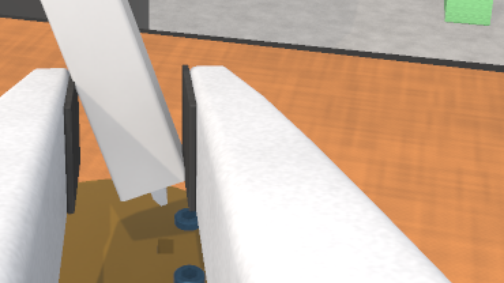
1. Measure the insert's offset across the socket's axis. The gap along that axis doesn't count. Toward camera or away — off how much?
2.0 mm away from the camera.
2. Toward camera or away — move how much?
2.0 mm toward the camera.
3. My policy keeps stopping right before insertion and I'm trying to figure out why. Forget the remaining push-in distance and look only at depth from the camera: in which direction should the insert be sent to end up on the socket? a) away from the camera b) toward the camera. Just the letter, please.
b
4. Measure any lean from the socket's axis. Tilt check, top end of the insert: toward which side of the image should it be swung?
Right
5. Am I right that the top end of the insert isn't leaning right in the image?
Yes
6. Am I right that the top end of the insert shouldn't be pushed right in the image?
No
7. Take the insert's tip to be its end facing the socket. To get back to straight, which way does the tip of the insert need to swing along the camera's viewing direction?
Away from the camera
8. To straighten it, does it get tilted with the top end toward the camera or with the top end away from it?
Top toward
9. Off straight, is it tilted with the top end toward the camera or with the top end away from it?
Top away
